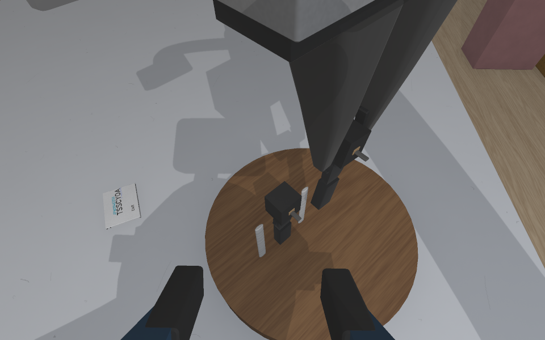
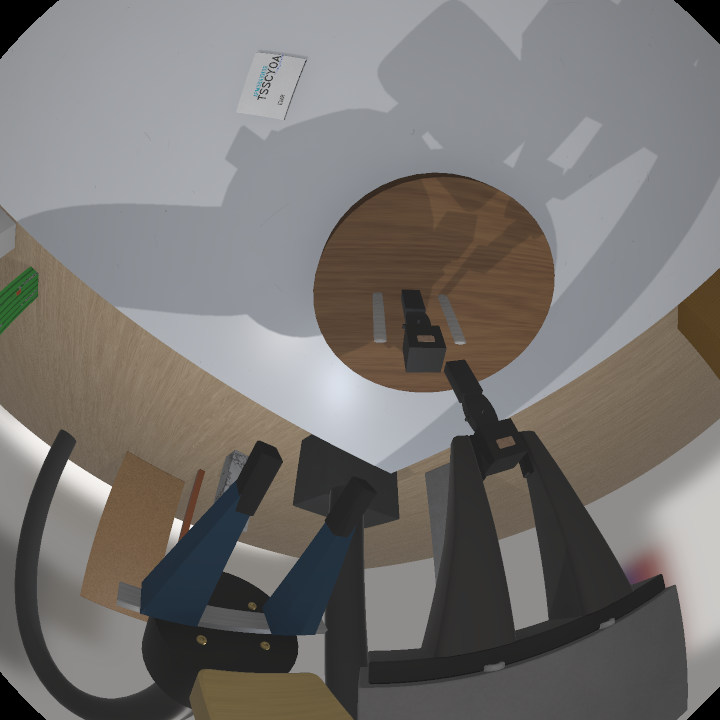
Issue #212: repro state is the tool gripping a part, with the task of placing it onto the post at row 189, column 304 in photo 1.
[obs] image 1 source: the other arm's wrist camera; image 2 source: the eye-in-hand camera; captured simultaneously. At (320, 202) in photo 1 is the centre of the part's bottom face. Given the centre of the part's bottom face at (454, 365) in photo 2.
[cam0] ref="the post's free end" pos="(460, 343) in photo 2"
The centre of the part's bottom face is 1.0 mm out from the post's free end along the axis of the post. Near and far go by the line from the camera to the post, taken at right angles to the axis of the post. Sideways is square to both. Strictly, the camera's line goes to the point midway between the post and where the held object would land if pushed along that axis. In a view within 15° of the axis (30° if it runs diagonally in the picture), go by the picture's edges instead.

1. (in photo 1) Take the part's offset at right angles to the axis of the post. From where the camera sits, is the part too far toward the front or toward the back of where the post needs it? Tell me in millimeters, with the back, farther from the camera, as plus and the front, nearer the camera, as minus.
-7.0 mm
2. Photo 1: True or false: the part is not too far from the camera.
True
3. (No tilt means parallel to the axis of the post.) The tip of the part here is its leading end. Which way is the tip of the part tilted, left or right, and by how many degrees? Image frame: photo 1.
Left, 6 degrees
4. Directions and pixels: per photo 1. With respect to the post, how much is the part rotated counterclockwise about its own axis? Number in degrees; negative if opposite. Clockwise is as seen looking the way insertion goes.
0
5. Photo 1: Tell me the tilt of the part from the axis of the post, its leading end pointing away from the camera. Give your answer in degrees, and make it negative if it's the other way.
-8
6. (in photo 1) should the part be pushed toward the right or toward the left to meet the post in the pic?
toward the left
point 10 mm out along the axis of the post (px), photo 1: (306, 178)
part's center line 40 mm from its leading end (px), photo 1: (342, 146)
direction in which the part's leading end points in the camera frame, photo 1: [-0.12, 0.68, 0.72]
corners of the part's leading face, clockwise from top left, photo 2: (445, 361), (465, 358), (461, 368), (443, 371)
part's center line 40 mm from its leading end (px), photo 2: (494, 442)
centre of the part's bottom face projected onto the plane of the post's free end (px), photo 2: (453, 363)
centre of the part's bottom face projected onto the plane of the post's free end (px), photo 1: (319, 203)
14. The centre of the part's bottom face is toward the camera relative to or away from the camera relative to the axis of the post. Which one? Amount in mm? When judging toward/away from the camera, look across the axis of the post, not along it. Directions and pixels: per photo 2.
away, 9.9 mm
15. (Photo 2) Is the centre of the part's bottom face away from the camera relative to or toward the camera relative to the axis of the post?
away
